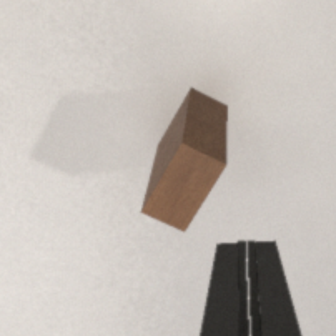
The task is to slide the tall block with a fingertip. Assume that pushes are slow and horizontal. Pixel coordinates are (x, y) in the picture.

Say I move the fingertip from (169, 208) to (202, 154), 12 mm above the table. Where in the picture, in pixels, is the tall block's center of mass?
(188, 154)

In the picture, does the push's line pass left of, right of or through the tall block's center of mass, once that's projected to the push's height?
Right of it

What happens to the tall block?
It slides, and turns counterclockwise by about 35° (seen from above).
